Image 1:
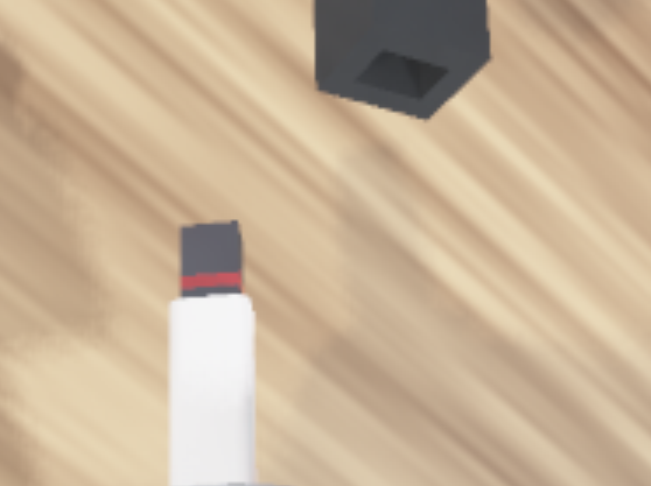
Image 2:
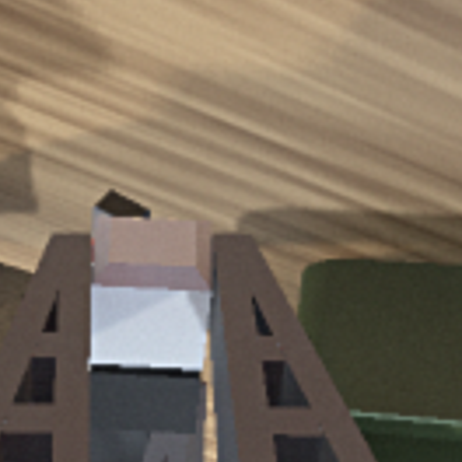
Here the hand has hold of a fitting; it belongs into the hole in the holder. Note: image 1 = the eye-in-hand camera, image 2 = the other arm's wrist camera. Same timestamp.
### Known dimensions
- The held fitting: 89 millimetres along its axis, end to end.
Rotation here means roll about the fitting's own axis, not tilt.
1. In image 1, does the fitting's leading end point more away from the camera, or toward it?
away
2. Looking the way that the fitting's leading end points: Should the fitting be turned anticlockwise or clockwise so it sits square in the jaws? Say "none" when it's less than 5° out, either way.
clockwise
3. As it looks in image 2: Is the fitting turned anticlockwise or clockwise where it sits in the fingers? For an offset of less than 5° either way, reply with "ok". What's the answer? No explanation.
clockwise
